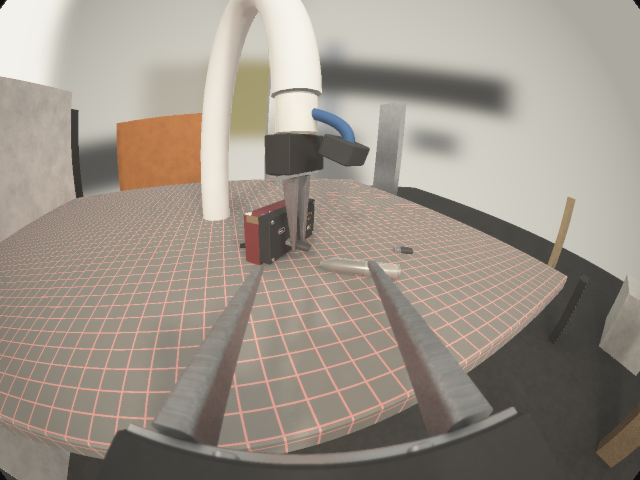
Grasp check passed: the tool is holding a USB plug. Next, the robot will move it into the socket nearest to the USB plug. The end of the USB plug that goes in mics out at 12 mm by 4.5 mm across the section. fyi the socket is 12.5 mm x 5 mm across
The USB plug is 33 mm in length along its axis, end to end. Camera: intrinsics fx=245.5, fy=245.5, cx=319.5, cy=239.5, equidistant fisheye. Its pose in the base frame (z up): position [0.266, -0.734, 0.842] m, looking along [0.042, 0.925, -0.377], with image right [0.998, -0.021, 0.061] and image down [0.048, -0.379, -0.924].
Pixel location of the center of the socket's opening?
(281, 230)
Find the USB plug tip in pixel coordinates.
(286, 241)
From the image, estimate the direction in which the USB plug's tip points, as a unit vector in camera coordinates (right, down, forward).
[-0.95, -0.28, 0.15]
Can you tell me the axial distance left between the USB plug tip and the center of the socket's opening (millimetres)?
10.1
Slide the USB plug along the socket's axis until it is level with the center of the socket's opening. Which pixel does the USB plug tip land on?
(280, 239)
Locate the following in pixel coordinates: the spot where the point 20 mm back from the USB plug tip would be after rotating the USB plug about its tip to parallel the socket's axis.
(300, 244)
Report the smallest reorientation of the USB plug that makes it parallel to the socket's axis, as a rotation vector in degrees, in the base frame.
[-4, -8, -9]
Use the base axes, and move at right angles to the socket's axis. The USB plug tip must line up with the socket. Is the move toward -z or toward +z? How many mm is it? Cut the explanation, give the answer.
12.1 mm +z
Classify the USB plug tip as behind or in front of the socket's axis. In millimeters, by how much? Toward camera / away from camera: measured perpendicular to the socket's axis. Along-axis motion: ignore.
Hard to tell from this view: probably between 3.0 mm in front and 9.0 mm behind. I'd look again from closer, or from another side.
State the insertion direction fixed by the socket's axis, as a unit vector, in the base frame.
[-0.91, 0.42, 0.00]
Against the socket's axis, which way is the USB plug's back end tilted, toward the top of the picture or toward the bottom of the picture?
Down
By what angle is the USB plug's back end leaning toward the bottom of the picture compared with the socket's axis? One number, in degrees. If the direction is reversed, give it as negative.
3.9
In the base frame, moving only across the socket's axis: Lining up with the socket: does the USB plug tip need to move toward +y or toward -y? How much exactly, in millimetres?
Unclear from this view: probably between 1.0 mm -y and 10.0 mm +y. I'd look again from closer, or from another side.
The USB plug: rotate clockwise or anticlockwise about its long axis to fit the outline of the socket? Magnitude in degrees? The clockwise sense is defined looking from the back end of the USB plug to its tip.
Unclear from this view: somewhere between 20.0° clockwise and 32.0° anticlockwise. I'd look again from closer, or from another side.
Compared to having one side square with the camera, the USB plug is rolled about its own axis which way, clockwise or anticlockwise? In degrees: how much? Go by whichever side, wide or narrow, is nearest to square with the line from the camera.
Can't tell exactly from this view: probably between 3.0° clockwise and 50.0° anticlockwise. A closer look or another angle would help.
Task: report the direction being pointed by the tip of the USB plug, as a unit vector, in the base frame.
[-0.95, 0.26, 0.15]
